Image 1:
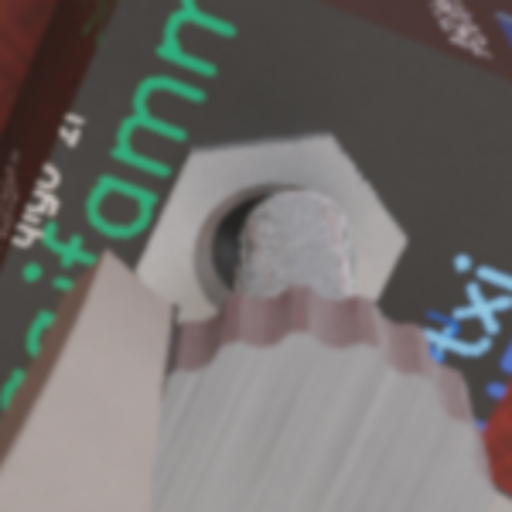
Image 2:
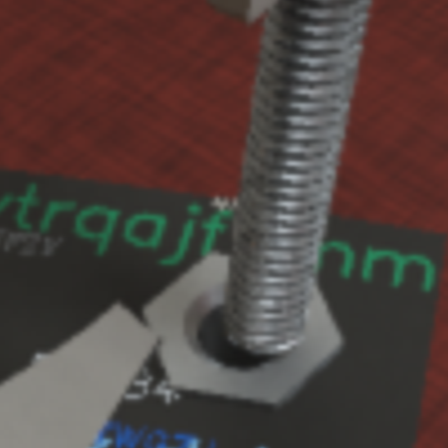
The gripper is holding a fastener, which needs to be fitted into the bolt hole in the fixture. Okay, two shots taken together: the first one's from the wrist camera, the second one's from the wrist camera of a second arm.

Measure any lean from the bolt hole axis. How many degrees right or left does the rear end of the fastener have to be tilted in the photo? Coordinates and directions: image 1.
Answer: 3.9° right.

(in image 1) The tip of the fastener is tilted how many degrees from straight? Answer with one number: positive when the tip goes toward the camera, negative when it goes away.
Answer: -8.4°

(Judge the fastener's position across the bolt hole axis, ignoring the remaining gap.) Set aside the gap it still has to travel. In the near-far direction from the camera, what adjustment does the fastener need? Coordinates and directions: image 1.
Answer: Move it farther from the camera.

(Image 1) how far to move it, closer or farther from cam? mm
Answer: farther, 1.8 mm

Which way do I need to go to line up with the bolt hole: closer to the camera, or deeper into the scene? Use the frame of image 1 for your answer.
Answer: Deeper into the scene.

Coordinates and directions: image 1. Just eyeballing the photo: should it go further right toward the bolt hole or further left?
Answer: It should go further left.
